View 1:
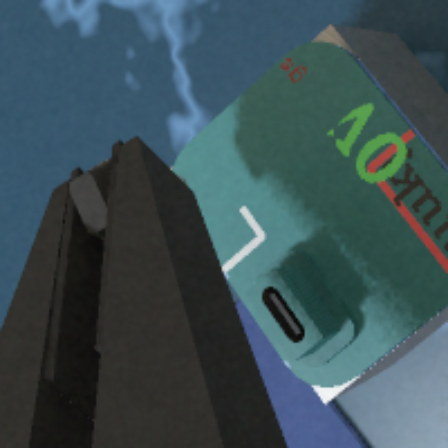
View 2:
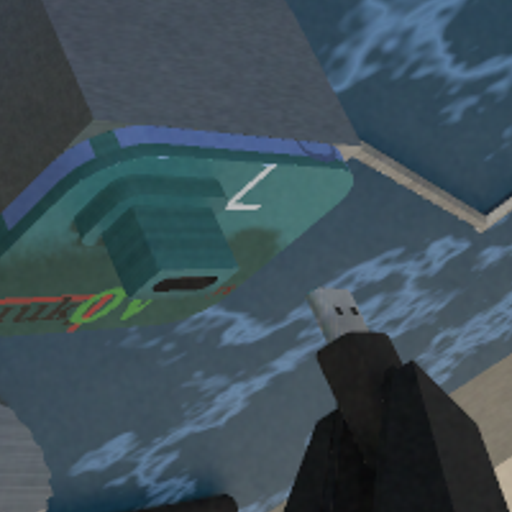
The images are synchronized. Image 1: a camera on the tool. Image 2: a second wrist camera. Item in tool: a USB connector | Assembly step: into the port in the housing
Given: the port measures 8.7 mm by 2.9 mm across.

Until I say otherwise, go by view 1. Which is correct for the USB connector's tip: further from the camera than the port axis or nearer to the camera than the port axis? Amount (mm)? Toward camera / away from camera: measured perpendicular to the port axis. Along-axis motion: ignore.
further, 10.8 mm
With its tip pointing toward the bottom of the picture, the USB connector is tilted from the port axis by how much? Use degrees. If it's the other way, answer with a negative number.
1
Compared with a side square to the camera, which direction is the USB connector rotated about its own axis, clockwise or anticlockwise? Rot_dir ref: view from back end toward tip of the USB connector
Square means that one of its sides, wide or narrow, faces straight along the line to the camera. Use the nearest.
anticlockwise
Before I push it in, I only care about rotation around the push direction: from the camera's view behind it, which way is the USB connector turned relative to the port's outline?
Clockwise
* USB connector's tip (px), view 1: x=187, y=200
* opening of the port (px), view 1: x=283, y=314
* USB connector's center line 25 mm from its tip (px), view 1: x=100, y=202
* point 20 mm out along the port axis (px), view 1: x=224, y=332
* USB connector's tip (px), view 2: x=326, y=292
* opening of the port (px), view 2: x=185, y=283
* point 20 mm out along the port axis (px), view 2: x=260, y=451
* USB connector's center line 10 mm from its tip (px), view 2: x=362, y=365
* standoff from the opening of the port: 2.6 mm
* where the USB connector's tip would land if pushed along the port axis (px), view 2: x=317, y=274
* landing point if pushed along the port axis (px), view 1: x=195, y=200
